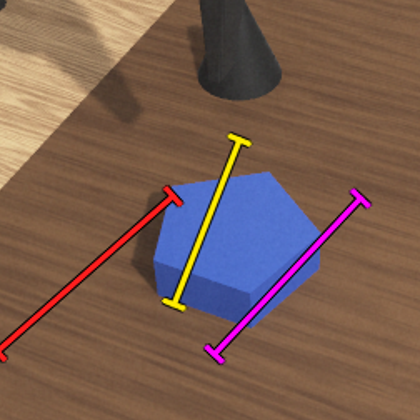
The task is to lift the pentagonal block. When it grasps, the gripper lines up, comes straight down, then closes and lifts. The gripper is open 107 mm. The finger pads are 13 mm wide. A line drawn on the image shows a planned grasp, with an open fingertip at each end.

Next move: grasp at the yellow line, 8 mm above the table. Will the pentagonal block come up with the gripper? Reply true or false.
true
